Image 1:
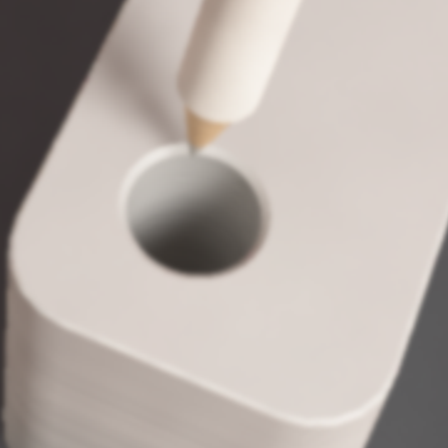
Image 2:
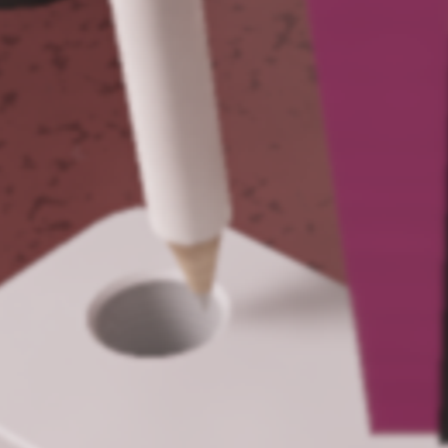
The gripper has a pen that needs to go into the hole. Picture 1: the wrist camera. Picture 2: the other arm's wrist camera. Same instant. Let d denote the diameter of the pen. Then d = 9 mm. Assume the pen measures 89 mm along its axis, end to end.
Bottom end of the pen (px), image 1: (193, 153)
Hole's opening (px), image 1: (194, 209)
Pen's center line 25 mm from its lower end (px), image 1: (239, 29)
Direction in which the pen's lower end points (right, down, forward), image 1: [-0.12, 0.62, 0.78]
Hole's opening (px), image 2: (157, 312)
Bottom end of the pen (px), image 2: (205, 308)
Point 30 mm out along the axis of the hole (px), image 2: (130, 97)
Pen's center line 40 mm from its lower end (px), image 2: (161, 30)
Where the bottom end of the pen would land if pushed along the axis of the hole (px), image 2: (206, 320)
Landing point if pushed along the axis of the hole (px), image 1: (191, 161)
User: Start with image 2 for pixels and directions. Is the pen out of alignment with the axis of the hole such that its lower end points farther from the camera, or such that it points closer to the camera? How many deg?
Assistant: Farther, 5.0°
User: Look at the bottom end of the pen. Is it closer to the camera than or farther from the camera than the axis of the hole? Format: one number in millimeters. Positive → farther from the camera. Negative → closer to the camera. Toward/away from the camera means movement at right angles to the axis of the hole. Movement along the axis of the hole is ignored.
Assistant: -2.5
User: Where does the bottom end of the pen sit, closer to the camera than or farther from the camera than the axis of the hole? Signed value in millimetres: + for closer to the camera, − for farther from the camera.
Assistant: 2.5
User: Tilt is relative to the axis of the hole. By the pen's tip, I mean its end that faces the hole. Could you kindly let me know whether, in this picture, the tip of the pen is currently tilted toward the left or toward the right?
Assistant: The tip is tilted toward the right.
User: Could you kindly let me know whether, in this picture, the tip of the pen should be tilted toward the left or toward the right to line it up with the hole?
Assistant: The tip should be tilted toward the left.
